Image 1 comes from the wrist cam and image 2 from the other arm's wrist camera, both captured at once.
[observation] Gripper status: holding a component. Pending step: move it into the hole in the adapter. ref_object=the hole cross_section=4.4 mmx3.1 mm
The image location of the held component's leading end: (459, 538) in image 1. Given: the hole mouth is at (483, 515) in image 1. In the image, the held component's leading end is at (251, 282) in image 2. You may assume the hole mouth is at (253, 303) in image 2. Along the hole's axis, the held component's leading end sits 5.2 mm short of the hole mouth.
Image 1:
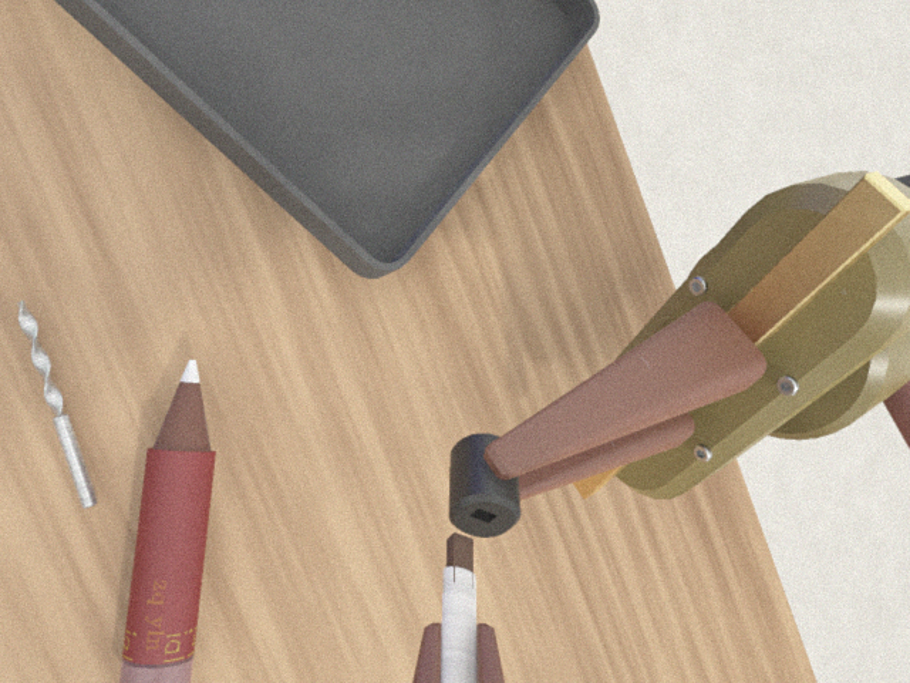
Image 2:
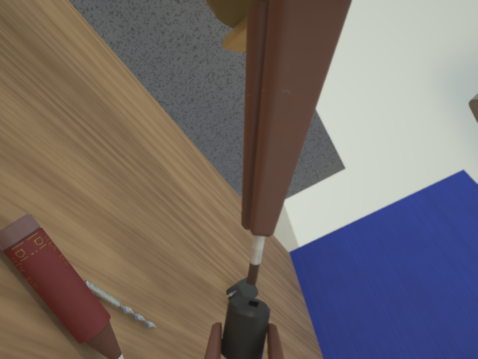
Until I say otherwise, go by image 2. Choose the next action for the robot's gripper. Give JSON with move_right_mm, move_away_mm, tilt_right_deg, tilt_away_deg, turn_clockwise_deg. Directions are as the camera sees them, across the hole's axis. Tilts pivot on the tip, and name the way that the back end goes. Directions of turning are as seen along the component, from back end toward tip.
{"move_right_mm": 1.8, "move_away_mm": -4.1, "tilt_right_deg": 0, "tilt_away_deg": 0, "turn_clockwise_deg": 0}
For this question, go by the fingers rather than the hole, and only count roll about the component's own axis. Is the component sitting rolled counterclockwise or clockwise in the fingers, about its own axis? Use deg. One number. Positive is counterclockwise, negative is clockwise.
-31
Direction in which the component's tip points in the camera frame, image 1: [0.01, -0.66, 0.75]
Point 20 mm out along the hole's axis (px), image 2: (264, 242)
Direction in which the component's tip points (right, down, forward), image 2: [-0.16, 0.98, 0.06]
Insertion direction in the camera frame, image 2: [-0.17, 0.98, 0.06]
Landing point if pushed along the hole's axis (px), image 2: (248, 297)
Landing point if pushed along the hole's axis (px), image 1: (460, 515)
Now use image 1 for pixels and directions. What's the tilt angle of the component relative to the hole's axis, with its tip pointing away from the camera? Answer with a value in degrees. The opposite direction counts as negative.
0
